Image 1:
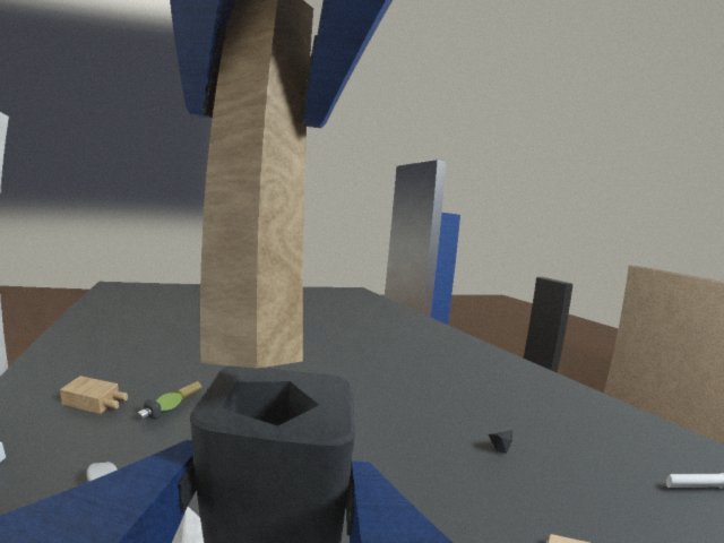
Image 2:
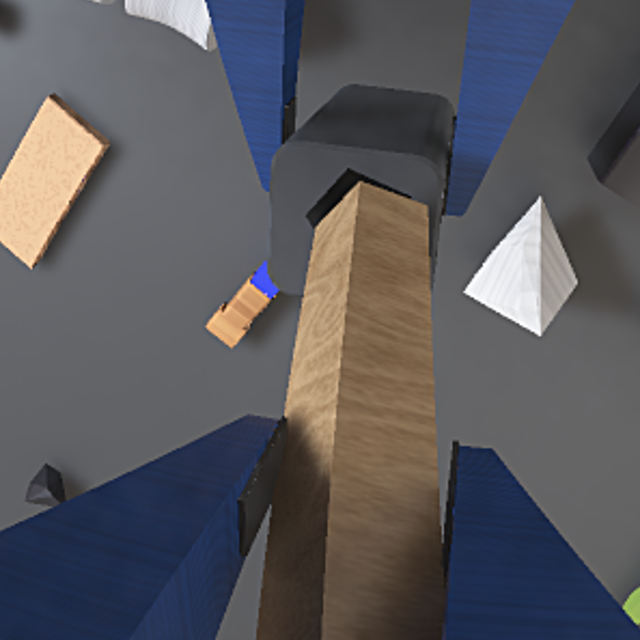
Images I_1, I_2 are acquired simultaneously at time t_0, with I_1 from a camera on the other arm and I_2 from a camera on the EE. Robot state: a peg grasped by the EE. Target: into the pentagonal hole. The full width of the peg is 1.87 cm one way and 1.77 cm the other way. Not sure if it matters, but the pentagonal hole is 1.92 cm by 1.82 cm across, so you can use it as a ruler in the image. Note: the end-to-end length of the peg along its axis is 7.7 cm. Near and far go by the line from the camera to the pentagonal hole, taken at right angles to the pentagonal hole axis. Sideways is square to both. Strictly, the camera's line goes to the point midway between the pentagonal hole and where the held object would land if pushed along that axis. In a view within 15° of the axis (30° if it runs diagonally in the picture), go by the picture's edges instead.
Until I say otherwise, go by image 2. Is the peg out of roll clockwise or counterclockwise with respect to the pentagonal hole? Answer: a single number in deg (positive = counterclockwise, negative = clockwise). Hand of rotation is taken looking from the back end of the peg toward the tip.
0

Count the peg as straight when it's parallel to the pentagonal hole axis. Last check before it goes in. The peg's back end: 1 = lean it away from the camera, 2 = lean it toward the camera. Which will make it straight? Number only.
2

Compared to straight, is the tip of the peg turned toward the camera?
Yes

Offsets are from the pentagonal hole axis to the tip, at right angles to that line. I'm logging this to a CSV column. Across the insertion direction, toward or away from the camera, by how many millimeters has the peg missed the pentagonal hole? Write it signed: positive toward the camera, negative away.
2.9

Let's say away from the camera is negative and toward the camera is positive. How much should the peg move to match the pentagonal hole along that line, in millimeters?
-2.9 mm

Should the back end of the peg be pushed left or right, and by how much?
Left, 9°

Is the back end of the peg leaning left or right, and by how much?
Right, 9°
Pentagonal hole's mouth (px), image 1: [269, 399]
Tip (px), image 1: [250, 360]
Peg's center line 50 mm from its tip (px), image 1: [259, 107]
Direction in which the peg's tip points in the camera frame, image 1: [0.00, 1.00, -0.08]
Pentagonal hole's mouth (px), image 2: [361, 222]
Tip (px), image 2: [376, 231]
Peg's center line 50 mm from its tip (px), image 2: [362, 479]
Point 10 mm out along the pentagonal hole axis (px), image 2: [353, 243]
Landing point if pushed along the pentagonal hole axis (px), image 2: [382, 214]
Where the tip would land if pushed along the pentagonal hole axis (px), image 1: [249, 401]
